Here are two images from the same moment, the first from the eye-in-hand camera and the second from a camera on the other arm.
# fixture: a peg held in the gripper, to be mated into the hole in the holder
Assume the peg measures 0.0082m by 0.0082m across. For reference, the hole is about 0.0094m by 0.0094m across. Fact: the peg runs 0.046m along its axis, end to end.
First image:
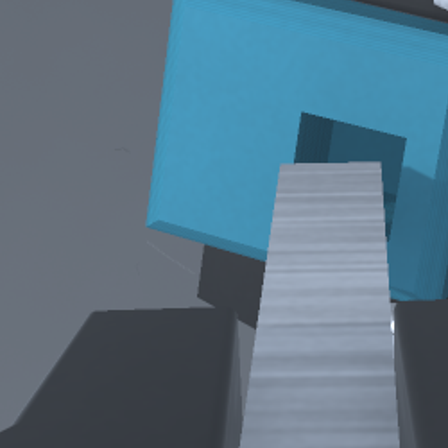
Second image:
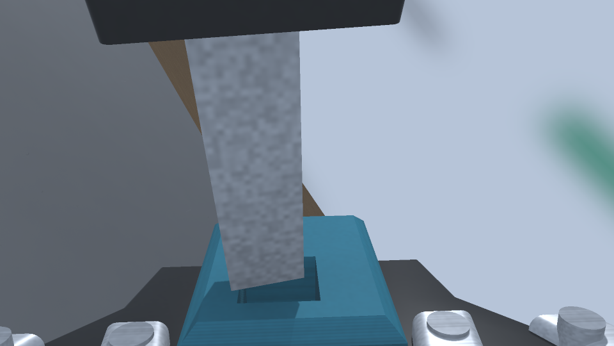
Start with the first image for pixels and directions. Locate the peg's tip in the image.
x=331, y=209
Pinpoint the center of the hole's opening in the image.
x=345, y=176
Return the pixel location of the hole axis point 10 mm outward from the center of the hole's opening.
x=305, y=215
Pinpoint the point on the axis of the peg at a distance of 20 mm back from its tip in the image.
x=327, y=330
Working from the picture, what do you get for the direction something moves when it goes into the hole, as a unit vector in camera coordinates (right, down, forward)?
[0.32, -0.19, 0.93]
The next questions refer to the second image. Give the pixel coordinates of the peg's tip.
x=262, y=256
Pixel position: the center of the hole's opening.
x=279, y=277
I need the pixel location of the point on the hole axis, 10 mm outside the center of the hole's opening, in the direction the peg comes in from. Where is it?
x=276, y=202
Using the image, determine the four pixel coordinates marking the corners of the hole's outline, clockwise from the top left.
x=243, y=258, x=315, y=256, x=320, y=300, x=236, y=303
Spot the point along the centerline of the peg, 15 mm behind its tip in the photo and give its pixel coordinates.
x=252, y=154
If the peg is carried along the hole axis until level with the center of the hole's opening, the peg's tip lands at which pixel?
x=264, y=279
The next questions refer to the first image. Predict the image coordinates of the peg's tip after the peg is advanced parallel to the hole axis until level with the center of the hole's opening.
x=343, y=197
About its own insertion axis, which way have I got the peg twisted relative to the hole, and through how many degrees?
Counterclockwise, through 10 degrees.
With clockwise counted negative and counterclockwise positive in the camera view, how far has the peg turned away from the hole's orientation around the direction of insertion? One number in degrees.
+10°
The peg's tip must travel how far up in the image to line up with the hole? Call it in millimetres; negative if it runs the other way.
1.8
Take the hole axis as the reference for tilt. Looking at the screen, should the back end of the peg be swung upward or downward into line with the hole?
upward
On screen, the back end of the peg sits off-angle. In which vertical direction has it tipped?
Down
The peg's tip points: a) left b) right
a
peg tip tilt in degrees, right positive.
-17
